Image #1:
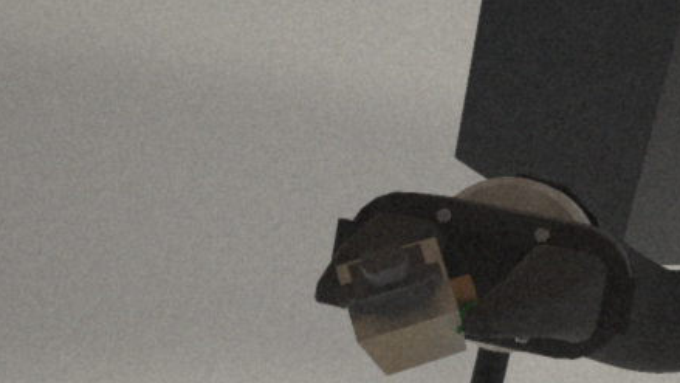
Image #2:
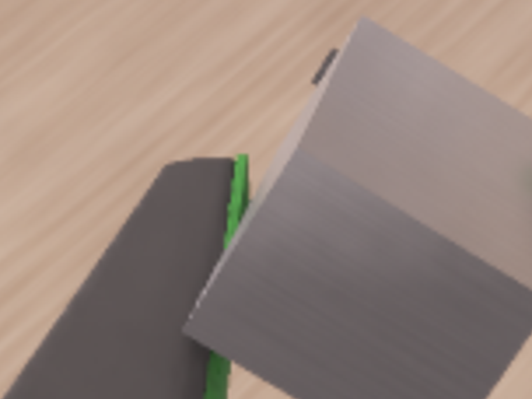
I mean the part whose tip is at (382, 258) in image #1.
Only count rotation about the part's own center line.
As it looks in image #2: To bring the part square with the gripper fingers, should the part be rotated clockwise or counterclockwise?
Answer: counterclockwise
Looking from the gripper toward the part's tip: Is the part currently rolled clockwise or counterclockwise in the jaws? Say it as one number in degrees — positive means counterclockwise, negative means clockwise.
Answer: -31
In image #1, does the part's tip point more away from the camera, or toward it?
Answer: toward
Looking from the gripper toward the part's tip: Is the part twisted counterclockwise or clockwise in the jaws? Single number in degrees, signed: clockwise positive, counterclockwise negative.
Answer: +31
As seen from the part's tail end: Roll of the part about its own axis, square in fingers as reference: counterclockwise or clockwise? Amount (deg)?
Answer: clockwise, 31 deg
